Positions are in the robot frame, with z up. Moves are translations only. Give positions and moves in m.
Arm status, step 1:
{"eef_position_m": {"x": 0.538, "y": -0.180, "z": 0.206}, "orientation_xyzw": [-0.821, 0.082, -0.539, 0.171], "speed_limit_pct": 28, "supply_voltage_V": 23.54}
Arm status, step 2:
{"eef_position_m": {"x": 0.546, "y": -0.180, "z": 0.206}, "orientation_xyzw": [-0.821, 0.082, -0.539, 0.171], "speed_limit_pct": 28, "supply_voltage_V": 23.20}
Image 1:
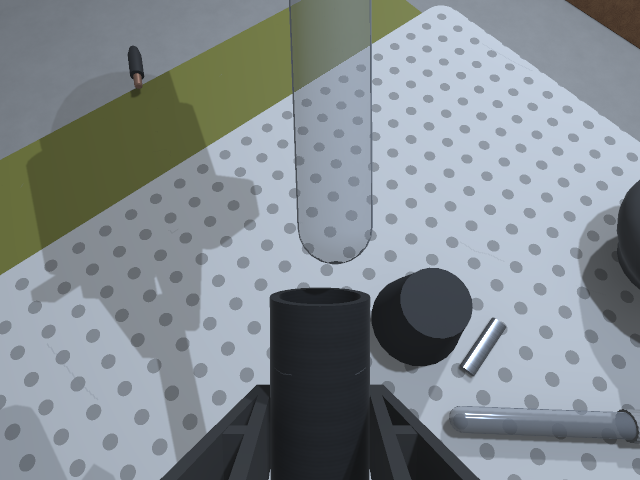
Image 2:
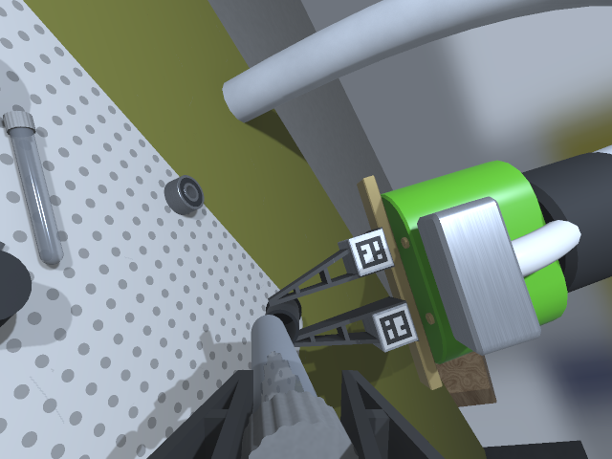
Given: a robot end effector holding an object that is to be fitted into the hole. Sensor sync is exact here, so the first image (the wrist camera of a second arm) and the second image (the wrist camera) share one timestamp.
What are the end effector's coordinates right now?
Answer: {"x": 0.546, "y": -0.180, "z": 0.206}
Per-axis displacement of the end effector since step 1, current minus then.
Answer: {"x": 0.008, "y": 0.000, "z": 0.000}
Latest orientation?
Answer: [-0.821, 0.082, -0.539, 0.171]
